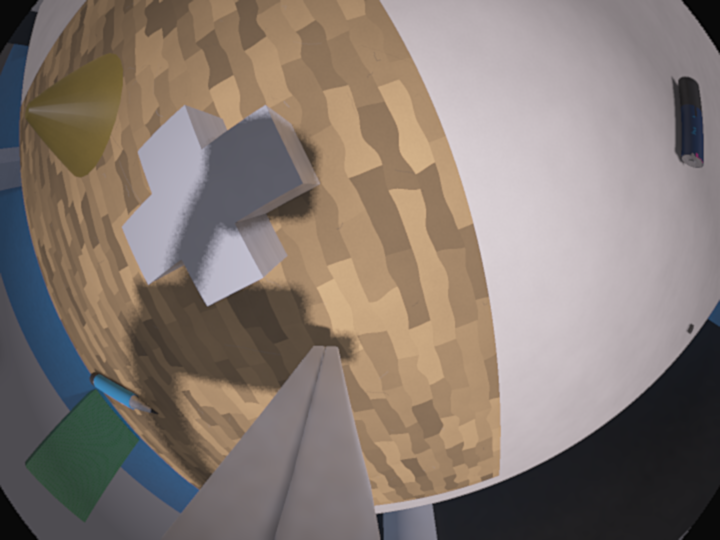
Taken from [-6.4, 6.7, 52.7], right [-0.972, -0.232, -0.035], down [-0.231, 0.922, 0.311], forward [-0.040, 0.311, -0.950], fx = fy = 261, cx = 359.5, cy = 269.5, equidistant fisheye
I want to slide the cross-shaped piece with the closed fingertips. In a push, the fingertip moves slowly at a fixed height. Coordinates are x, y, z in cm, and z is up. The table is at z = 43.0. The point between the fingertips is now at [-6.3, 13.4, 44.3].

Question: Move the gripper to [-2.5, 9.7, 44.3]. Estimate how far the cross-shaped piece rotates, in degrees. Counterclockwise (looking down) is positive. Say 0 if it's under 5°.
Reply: 0

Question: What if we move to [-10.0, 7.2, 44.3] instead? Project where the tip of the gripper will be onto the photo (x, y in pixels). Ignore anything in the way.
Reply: [470, 230]

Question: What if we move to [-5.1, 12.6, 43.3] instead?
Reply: [304, 322]

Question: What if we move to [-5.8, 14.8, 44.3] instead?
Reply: [310, 380]
